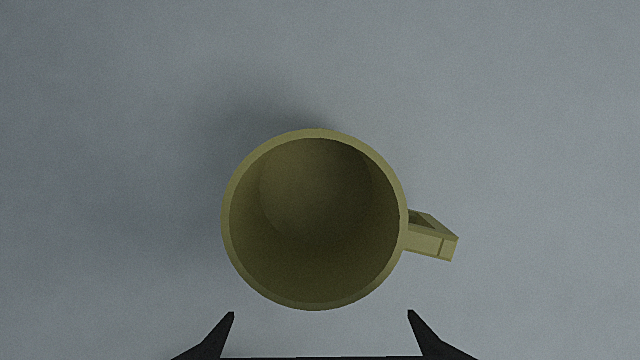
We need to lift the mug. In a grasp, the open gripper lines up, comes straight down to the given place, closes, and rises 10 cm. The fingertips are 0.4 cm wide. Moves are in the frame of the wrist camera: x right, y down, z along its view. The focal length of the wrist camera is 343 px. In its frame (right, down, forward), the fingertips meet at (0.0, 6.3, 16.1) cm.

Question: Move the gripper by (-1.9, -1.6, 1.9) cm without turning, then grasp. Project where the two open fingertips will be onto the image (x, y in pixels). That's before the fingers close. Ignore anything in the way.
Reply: (206, 270) and (361, 268)

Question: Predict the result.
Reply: A finger hits the mug on the way in.
